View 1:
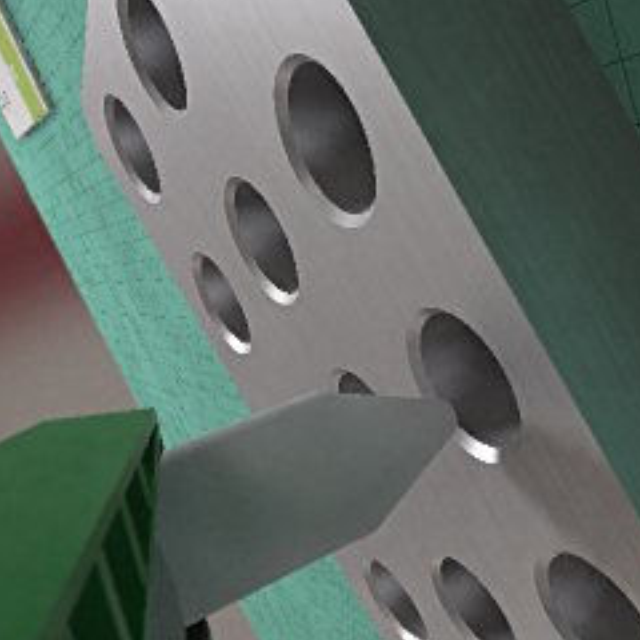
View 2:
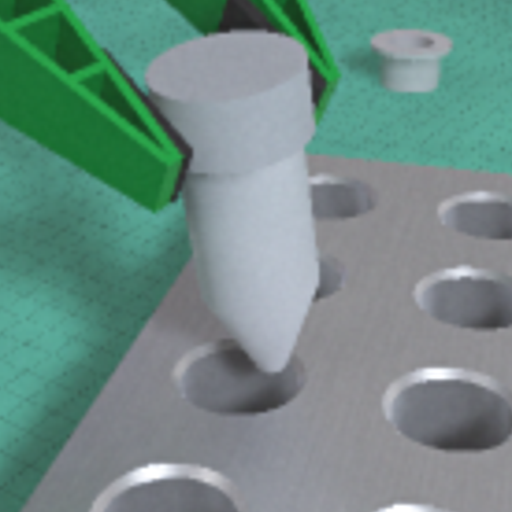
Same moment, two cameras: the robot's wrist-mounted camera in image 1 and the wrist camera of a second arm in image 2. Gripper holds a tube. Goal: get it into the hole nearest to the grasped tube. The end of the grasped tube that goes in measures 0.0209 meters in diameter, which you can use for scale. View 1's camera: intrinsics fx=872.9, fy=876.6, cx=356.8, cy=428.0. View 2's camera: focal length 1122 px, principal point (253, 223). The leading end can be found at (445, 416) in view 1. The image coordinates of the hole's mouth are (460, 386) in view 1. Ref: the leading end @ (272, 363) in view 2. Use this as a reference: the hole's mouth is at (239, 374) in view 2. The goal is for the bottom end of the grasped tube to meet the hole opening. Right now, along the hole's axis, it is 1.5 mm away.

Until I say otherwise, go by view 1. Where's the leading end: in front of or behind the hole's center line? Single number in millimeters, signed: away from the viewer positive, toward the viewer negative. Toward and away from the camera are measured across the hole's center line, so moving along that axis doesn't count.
6

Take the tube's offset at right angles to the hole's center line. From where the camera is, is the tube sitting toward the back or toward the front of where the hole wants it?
back

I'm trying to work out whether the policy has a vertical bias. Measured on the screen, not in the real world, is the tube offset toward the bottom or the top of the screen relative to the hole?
Bottom

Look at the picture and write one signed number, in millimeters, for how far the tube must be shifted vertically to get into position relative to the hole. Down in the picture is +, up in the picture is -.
-2 mm

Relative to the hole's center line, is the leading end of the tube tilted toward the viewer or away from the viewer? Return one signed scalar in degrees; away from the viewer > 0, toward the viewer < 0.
5.8
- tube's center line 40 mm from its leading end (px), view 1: (196, 527)
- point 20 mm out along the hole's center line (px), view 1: (345, 457)
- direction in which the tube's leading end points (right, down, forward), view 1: [0.82, -0.35, 0.45]
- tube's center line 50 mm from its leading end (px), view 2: (234, 121)
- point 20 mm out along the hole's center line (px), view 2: (237, 279)
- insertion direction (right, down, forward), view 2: [0.01, 0.89, 0.46]
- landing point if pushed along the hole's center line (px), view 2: (272, 370)
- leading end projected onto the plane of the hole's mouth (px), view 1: (453, 411)
